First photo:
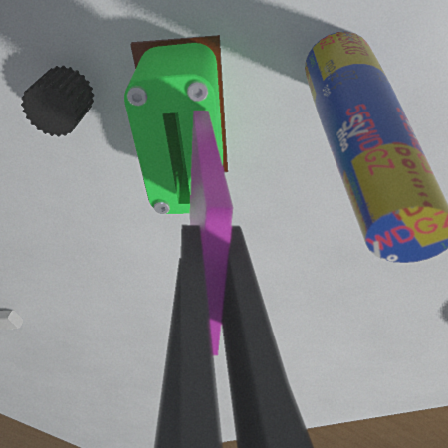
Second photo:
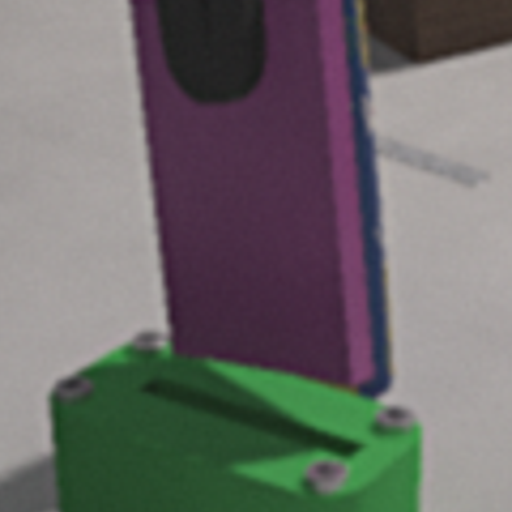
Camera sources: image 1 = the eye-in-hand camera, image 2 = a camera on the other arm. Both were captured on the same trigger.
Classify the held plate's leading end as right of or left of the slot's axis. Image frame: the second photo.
Right

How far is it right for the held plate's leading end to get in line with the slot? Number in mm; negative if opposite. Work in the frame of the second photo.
-3

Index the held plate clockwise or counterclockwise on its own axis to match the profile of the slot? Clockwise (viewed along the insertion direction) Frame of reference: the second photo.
Counterclockwise

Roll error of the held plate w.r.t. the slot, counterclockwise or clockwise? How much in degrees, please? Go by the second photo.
8° clockwise

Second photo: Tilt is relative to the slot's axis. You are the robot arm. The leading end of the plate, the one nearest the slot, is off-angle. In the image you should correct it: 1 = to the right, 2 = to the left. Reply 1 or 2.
2

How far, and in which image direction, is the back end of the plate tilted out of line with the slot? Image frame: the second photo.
4° to the left

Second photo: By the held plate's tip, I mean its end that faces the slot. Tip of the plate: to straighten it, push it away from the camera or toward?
Away

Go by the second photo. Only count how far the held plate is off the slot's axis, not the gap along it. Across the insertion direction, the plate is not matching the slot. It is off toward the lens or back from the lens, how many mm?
Back from the lens, 8 mm.

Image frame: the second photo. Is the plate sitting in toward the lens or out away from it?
out
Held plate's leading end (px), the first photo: [198, 166]
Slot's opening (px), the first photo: [178, 162]
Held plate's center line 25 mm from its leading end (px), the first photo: [202, 202]
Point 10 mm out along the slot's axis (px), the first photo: [175, 179]
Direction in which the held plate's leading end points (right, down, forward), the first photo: [0.00, -0.46, 0.89]
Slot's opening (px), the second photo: [248, 416]
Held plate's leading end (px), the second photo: [268, 365]
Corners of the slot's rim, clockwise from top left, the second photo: [136, 390], [157, 376], [367, 444], [348, 459]
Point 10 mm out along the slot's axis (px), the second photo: [247, 362]
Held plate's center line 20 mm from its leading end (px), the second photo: [256, 249]
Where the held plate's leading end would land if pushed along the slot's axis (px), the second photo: [269, 393]
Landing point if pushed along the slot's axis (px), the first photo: [199, 158]

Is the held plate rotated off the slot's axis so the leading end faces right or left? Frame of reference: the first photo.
Left

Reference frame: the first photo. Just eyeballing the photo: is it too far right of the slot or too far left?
It's too far right.

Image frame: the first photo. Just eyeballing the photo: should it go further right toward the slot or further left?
It should go further left.
